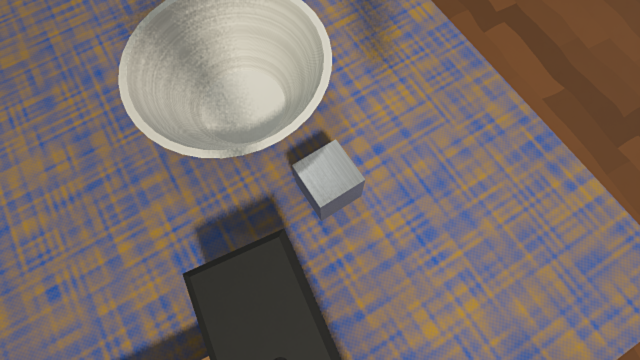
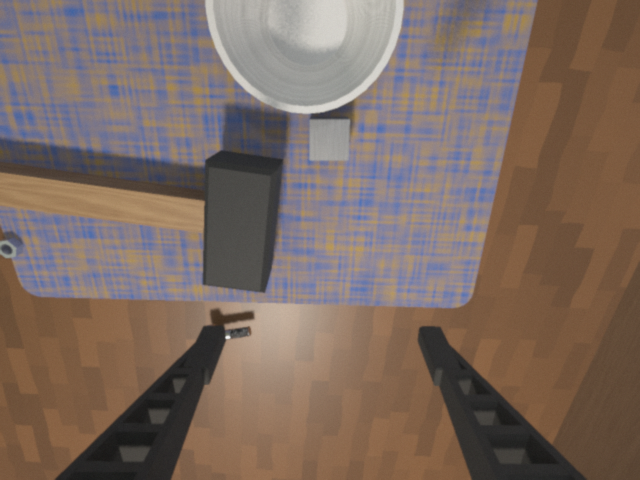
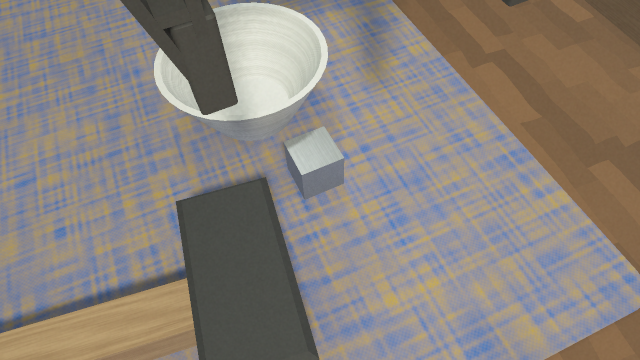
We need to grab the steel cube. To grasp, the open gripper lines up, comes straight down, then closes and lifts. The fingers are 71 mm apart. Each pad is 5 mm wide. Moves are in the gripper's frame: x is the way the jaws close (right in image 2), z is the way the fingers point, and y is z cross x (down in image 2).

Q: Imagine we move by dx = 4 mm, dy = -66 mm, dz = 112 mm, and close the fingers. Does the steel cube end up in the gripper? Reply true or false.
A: true
